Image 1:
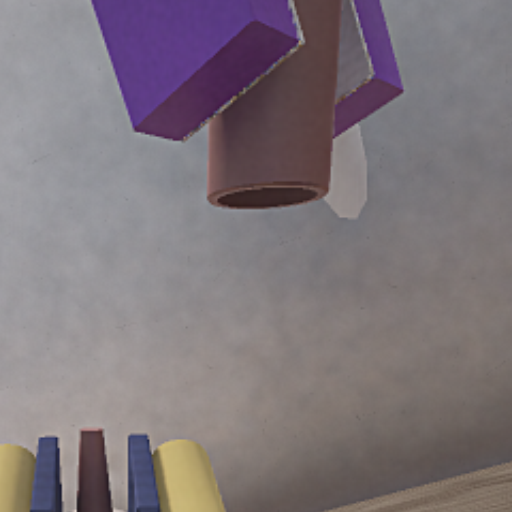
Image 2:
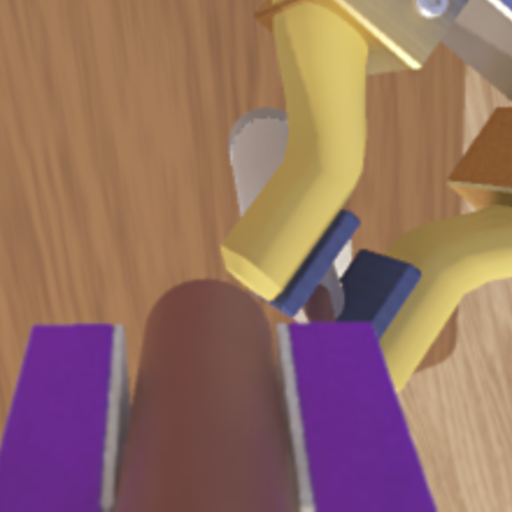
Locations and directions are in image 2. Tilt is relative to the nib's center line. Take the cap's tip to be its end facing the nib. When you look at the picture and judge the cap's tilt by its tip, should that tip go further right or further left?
The tip should go further left.

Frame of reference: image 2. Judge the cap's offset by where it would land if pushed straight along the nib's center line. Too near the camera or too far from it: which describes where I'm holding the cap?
Too near the camera.

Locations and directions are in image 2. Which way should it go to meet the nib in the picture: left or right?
Right
